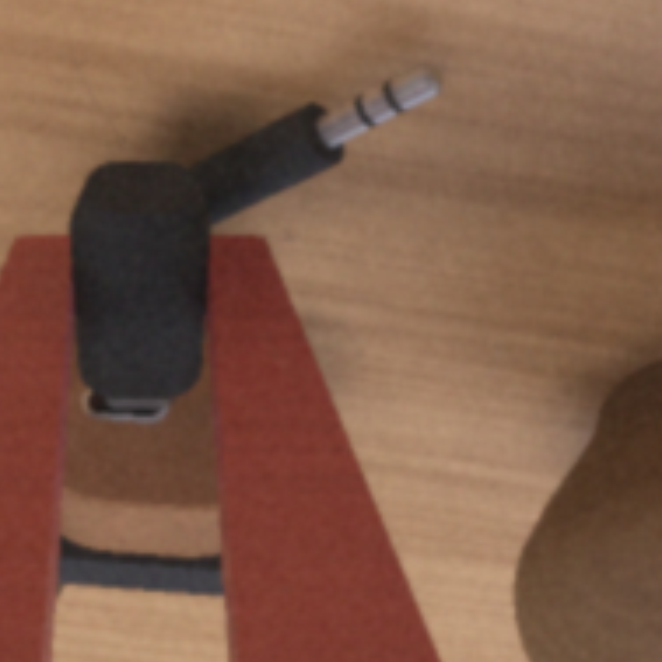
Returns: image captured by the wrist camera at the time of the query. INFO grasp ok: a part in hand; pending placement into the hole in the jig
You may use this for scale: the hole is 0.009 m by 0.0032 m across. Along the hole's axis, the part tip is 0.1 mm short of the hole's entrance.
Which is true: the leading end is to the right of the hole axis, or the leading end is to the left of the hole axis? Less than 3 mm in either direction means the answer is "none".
none
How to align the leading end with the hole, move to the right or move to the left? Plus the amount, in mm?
Left, 1.8 mm
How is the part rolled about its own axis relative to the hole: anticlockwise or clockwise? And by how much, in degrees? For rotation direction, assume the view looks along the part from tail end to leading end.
Anticlockwise, 5°
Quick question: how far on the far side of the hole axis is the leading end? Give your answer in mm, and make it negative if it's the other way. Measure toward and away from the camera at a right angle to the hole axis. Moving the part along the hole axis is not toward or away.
0.4
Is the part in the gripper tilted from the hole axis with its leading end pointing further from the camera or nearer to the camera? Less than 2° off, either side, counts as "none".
none
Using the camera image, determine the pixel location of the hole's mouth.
[124, 403]
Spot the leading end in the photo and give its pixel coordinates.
[140, 399]
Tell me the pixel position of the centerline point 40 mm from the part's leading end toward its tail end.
[140, 192]
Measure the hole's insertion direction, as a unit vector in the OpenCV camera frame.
[0.00, 0.61, 0.79]
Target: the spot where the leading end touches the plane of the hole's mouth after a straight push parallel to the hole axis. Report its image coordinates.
[140, 400]
